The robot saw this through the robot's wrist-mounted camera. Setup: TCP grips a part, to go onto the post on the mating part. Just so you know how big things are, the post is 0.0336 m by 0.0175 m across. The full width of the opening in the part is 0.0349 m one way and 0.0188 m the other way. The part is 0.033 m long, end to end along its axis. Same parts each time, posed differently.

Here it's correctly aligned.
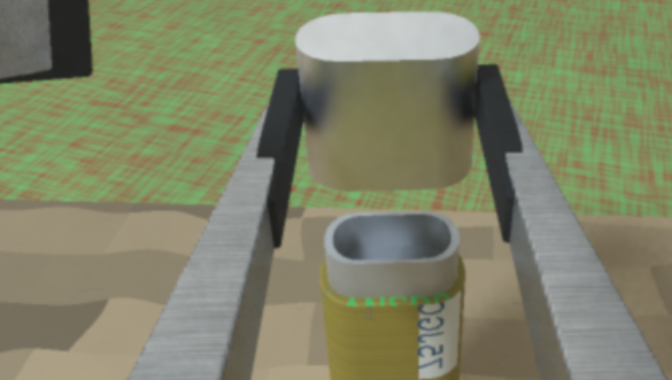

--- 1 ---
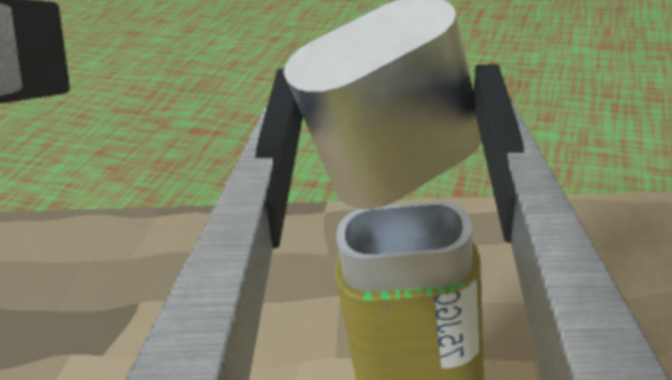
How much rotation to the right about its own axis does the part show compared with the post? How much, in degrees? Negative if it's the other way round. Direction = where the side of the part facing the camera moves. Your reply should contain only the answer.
+28
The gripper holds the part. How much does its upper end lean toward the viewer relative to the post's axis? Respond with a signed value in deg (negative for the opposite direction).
+2
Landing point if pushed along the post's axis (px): (415, 225)
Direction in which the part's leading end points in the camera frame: [0.25, 0.81, 0.54]

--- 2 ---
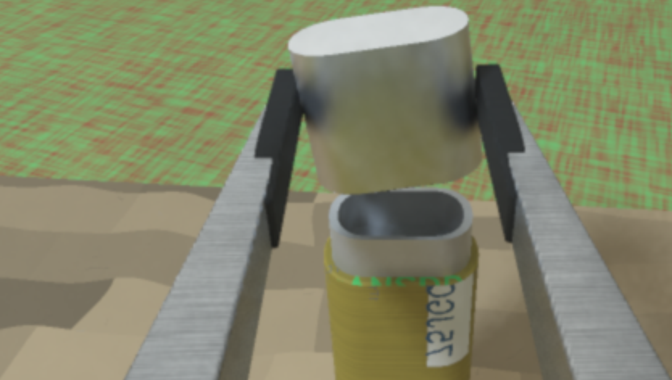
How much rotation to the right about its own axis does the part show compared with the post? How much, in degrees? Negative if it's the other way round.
+2
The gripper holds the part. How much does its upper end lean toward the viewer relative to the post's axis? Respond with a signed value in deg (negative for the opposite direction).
-7
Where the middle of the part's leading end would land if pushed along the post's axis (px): (400, 205)
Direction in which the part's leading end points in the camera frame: [0.14, 0.91, 0.39]

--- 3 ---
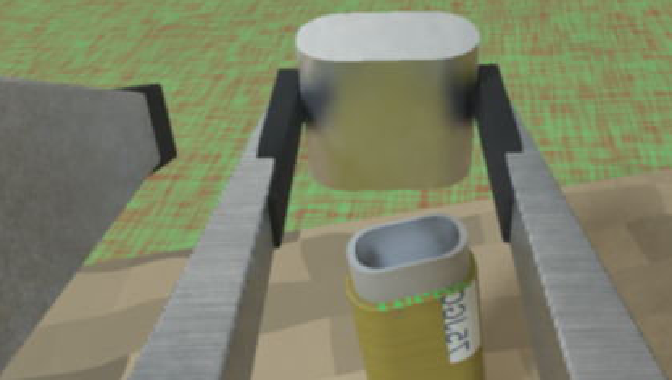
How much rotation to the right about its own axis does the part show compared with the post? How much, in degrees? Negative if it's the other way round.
-9
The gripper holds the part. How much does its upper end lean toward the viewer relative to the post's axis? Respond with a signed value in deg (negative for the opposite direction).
0
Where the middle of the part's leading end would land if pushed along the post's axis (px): (407, 274)
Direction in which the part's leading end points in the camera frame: [0.01, 0.86, 0.50]

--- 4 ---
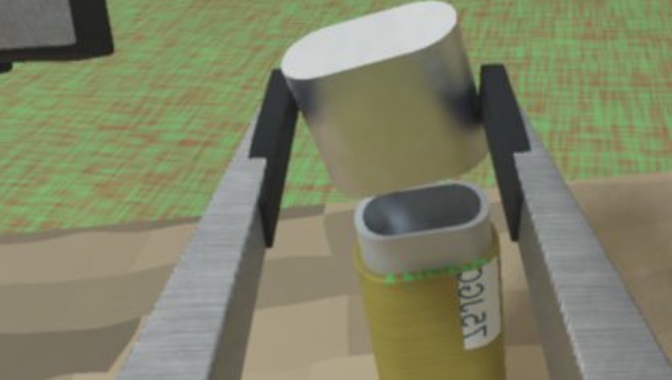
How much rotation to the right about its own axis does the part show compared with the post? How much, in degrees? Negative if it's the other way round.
-4
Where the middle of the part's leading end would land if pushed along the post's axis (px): (418, 215)
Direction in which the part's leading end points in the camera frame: [0.28, 0.82, 0.49]

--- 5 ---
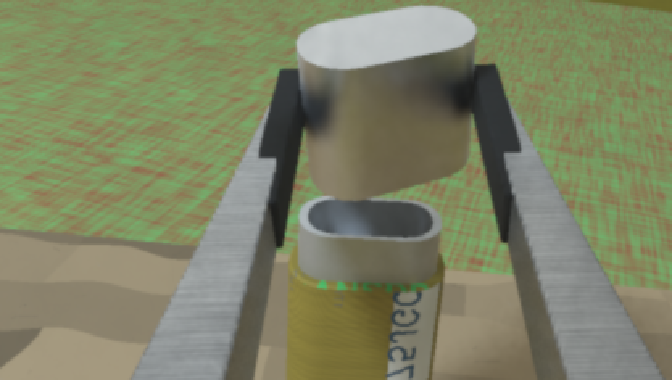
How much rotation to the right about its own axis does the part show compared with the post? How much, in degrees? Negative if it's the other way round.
+21
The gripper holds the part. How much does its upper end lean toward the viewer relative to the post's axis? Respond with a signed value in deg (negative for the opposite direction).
+11
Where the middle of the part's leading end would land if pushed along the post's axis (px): (386, 214)
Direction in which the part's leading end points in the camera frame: [0.01, 0.86, 0.50]

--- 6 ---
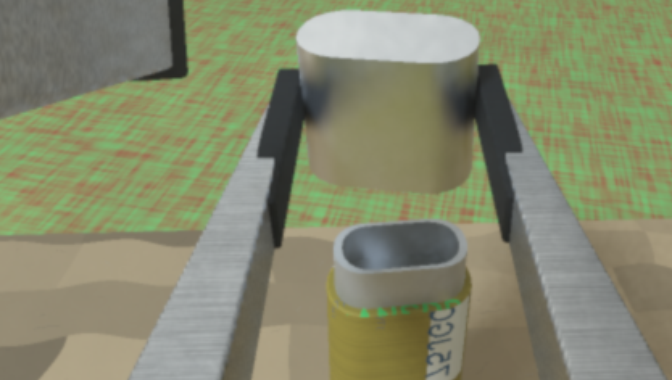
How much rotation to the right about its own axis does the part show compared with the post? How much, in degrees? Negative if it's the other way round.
-17
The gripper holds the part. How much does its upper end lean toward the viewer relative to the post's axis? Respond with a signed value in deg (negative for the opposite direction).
+2
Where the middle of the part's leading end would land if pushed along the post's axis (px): (388, 245)
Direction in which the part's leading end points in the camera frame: [0.01, 0.86, 0.50]

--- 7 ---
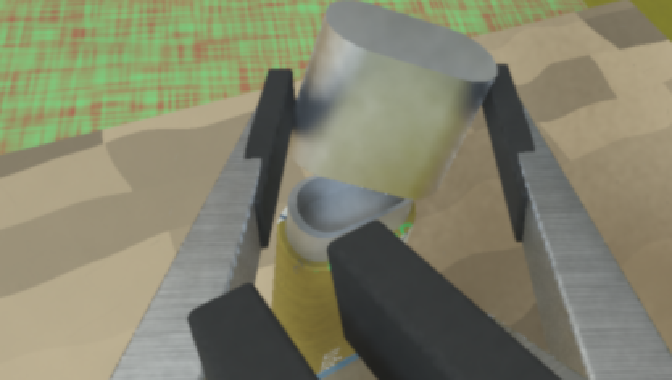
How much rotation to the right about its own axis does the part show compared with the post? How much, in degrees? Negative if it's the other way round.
-34
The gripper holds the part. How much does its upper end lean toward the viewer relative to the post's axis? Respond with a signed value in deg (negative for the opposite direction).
-17
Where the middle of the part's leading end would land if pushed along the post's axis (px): (355, 192)
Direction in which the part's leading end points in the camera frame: [-0.34, 0.81, 0.47]
